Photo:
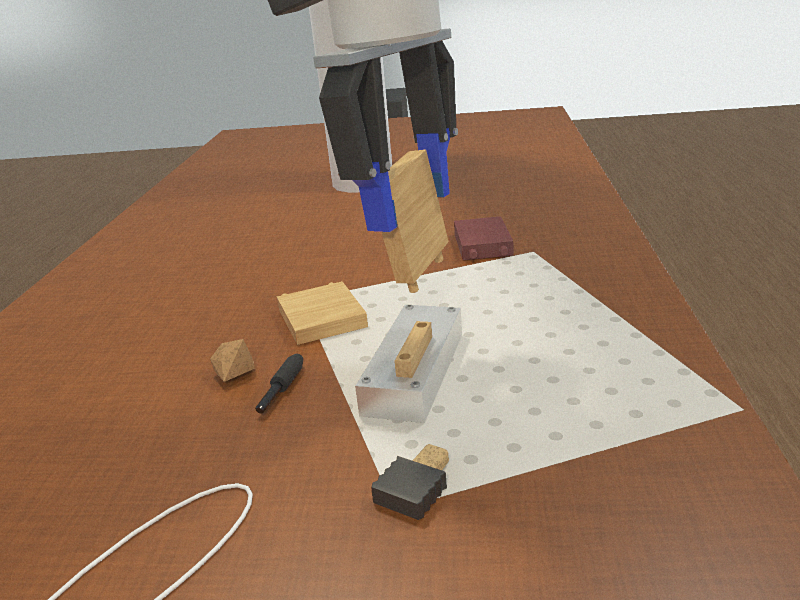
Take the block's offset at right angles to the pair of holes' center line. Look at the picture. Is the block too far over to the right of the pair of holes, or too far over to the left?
right

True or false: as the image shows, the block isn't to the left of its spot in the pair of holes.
True

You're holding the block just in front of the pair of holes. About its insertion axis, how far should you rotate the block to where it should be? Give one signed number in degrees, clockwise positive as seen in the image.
-10°

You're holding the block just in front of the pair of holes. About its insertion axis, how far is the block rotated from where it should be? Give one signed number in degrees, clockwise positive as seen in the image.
+10°

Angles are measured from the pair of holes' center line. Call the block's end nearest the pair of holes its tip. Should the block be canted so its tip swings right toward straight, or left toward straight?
Left

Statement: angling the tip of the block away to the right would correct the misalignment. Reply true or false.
false

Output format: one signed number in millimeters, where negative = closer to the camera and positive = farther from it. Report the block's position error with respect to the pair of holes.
28.4

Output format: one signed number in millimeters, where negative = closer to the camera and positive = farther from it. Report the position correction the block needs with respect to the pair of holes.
-28.4

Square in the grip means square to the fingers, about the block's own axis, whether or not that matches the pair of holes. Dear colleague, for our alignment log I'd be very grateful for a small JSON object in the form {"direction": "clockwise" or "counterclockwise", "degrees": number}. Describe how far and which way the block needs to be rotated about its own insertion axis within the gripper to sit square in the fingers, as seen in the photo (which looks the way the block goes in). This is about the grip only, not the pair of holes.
{"direction": "clockwise", "degrees": 3}
